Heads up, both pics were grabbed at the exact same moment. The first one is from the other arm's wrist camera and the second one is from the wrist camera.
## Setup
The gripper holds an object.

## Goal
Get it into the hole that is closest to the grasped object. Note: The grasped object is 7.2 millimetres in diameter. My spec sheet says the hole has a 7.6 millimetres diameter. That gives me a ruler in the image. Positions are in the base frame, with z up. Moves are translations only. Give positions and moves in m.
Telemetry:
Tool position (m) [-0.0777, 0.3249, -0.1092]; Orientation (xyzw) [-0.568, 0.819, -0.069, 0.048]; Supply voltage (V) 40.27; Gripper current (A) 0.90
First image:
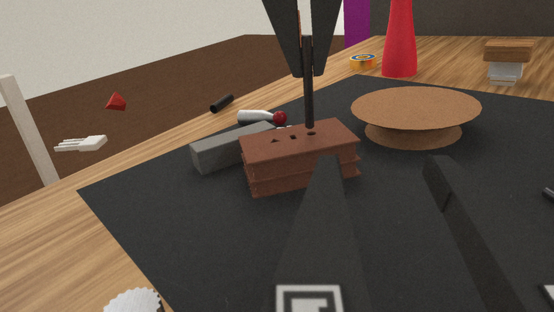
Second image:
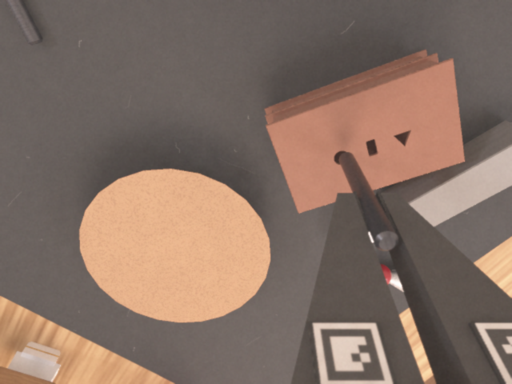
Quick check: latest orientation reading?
[-0.568, 0.819, -0.069, 0.048]
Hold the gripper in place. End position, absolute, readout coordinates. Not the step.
[-0.0777, 0.3249, -0.1092]
